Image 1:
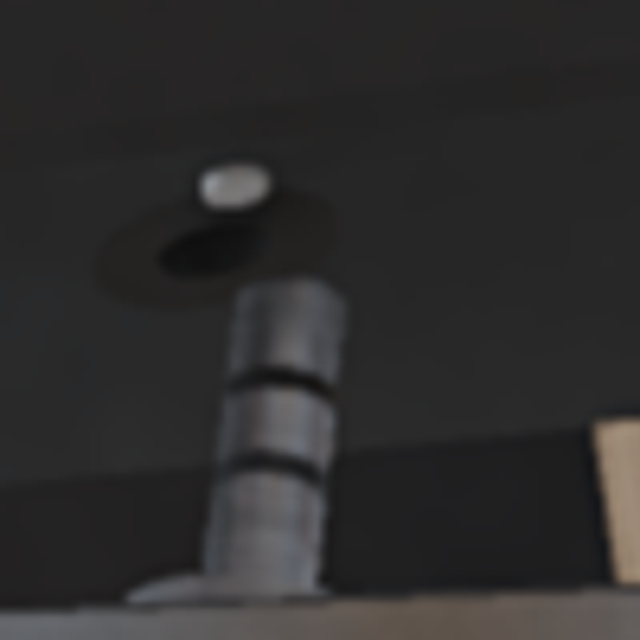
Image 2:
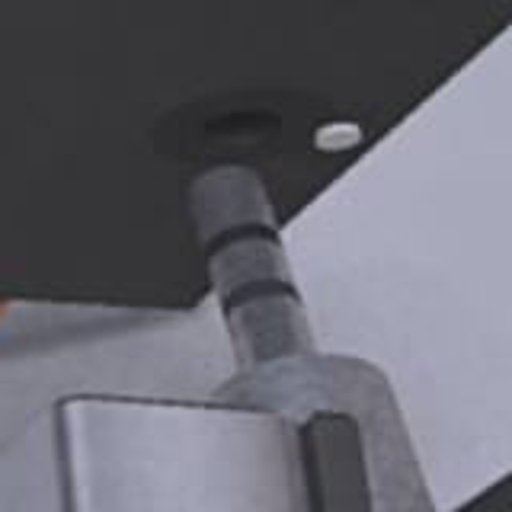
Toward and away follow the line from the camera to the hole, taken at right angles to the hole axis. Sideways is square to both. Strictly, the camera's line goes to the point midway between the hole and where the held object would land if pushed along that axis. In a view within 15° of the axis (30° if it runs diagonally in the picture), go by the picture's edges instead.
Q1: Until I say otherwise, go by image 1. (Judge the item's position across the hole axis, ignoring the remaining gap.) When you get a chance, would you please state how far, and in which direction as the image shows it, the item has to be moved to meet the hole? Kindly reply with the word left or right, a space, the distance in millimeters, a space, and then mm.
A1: left 2.2 mm
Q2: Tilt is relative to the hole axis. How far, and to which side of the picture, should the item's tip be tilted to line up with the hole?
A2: 16° to the left
